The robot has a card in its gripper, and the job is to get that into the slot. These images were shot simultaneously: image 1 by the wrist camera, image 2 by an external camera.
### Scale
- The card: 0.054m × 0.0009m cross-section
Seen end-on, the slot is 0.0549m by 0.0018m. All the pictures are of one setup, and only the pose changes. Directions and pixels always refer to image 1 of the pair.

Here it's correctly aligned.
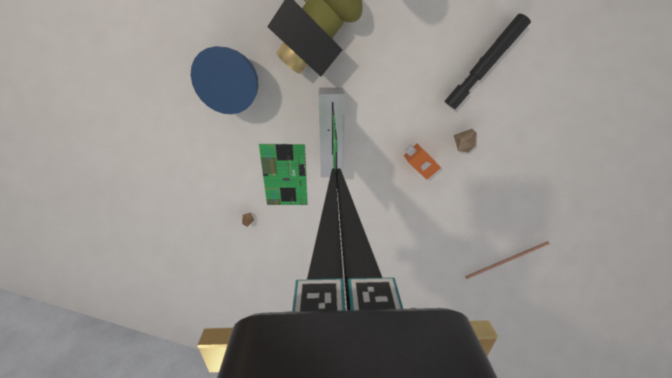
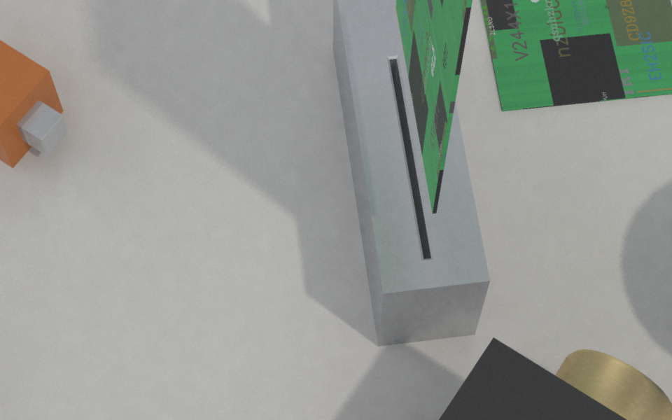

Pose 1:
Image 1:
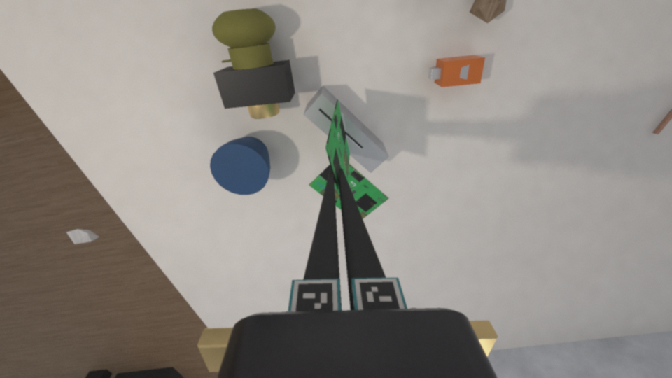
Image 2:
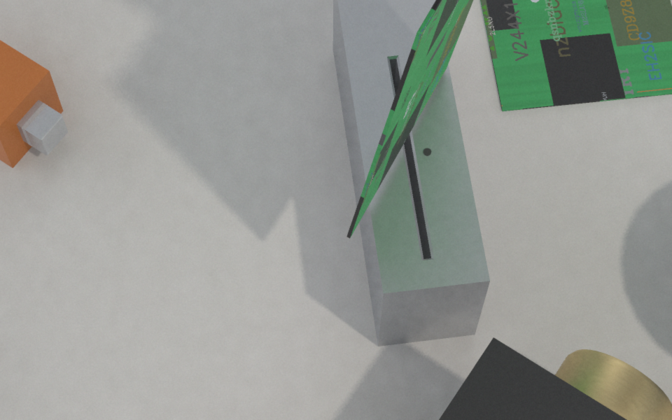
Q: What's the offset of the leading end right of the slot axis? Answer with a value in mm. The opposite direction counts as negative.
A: +2.2

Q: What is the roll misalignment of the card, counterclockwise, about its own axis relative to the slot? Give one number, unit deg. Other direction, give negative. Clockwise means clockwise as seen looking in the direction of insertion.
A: -34

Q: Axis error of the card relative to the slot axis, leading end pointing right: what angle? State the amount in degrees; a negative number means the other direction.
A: +6
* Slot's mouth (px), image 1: (341, 129)
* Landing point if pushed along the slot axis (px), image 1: (343, 127)

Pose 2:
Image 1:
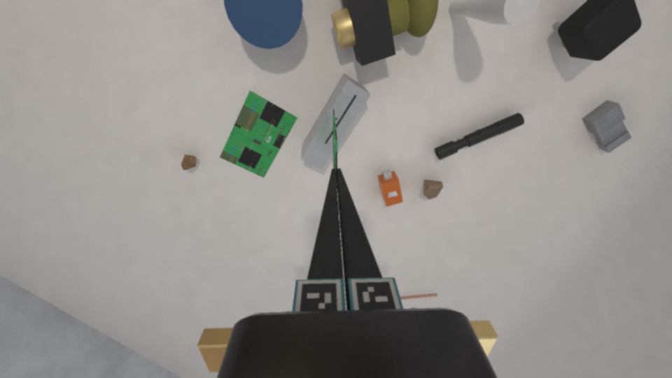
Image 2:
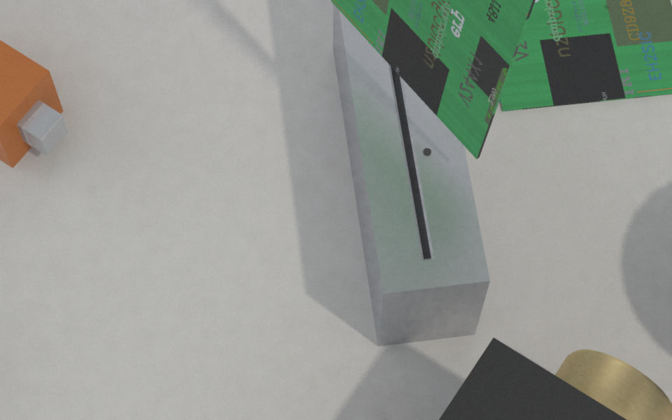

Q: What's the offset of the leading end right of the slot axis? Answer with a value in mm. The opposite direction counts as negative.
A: -9.9

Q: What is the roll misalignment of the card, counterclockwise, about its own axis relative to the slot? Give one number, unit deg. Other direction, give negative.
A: +31

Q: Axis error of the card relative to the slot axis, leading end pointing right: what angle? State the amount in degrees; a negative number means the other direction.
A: +2
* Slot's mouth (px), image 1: (339, 120)
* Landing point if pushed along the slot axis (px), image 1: (332, 133)

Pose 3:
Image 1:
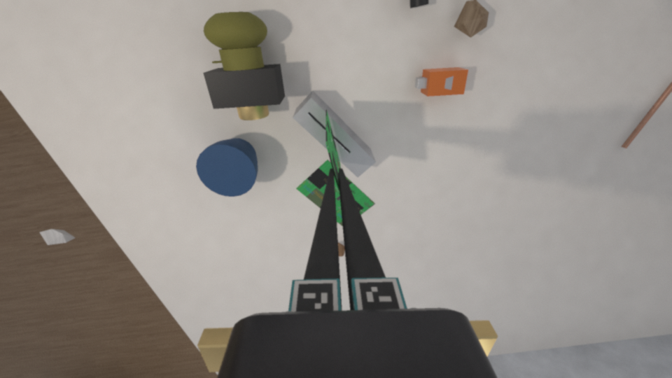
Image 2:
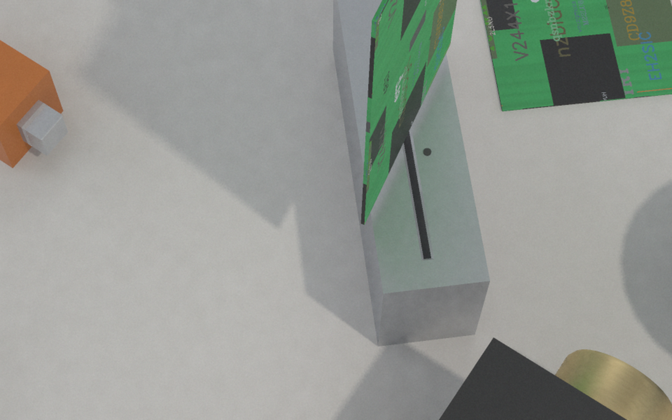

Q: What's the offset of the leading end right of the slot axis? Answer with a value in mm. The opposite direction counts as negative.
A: +2.9

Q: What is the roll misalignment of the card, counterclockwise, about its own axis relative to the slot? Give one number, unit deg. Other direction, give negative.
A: -31

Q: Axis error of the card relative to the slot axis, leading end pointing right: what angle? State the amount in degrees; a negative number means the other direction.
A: 0
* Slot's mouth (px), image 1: (330, 133)
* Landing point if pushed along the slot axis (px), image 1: (333, 136)

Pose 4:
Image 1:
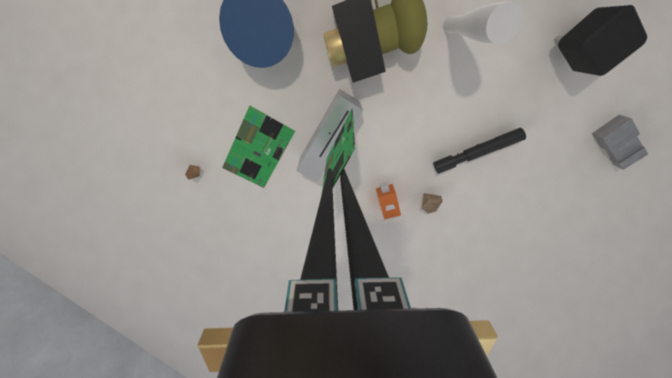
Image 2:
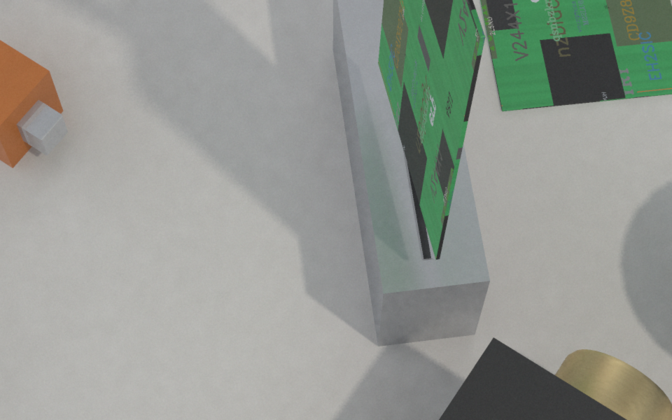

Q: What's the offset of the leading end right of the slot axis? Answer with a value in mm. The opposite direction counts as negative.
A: +5.3

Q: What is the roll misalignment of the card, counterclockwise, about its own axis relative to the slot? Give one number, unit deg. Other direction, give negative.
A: +6

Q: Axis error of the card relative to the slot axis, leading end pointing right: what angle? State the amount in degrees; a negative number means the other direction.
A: +2
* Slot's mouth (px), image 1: (333, 135)
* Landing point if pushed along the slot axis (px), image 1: (338, 130)

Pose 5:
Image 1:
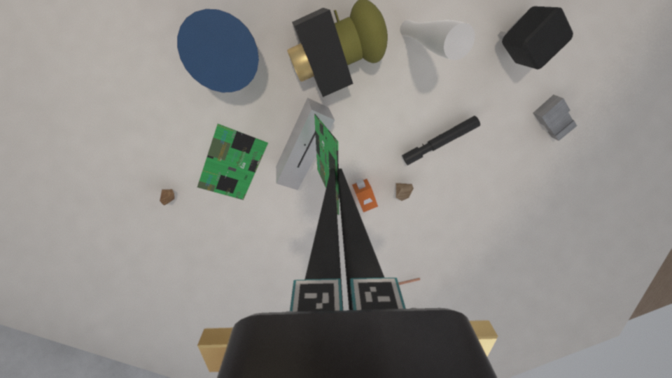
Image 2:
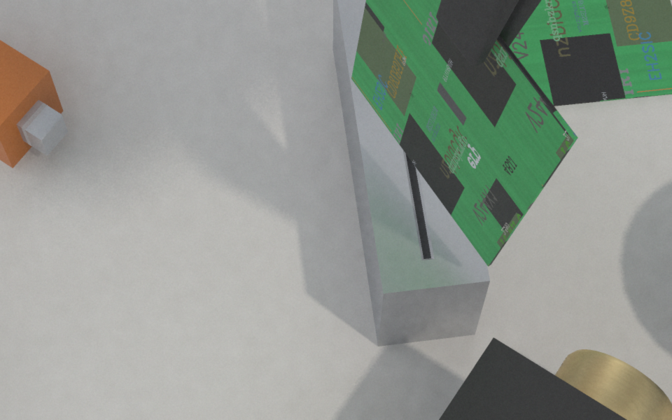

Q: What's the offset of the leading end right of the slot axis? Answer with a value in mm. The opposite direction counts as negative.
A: +7.8

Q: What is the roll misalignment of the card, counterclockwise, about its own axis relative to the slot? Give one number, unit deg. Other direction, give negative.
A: +27

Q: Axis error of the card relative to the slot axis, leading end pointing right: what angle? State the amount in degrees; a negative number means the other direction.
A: -4
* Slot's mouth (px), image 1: (308, 146)
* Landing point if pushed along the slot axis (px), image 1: (314, 136)
